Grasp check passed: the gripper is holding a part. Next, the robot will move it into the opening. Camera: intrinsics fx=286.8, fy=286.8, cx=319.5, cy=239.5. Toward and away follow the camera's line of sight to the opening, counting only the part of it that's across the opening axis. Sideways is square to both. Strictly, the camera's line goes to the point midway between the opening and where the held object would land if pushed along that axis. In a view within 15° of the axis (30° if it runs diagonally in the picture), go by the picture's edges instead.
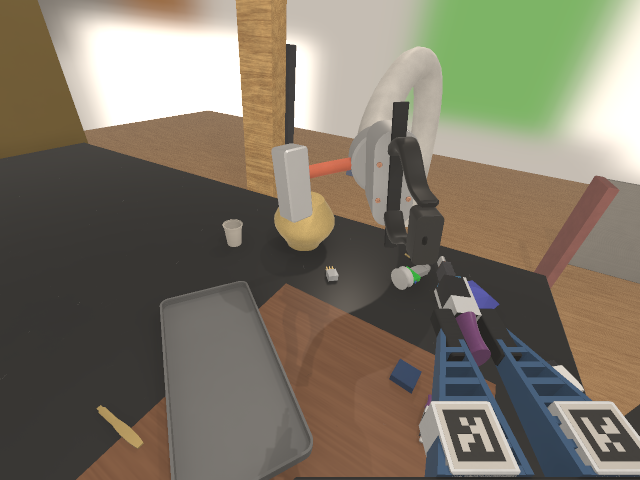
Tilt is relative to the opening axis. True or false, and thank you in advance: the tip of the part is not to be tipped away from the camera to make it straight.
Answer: False
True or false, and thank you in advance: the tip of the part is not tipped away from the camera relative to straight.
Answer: True
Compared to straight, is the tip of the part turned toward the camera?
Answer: Yes
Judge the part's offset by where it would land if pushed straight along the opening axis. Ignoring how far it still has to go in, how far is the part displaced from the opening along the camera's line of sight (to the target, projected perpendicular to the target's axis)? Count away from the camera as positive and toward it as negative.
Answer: -5 mm
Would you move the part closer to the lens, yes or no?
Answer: No
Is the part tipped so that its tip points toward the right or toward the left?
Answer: Its tip points toward the right.
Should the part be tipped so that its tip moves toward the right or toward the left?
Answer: Its tip should move toward the left.
